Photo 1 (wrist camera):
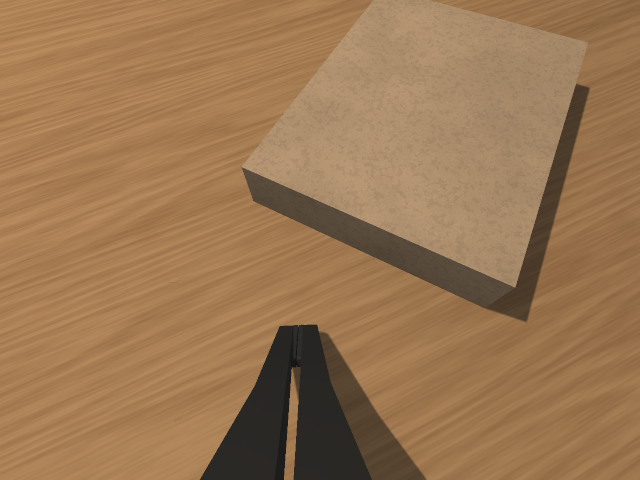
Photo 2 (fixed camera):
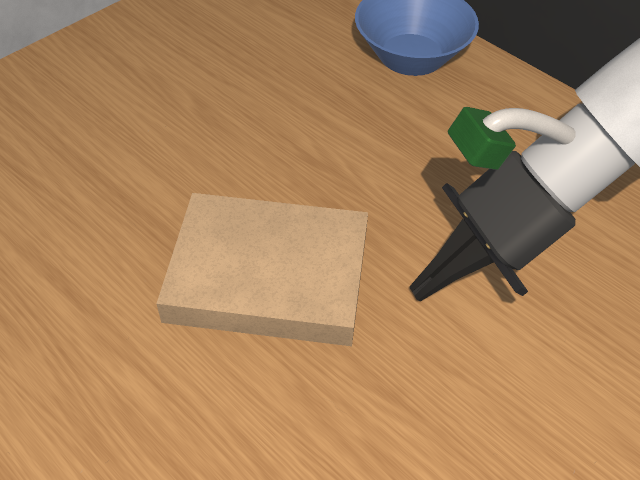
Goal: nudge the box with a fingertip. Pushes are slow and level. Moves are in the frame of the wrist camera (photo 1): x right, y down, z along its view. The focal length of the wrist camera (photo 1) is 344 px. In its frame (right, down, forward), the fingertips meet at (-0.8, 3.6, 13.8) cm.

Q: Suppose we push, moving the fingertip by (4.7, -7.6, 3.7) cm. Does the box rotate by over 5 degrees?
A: No.
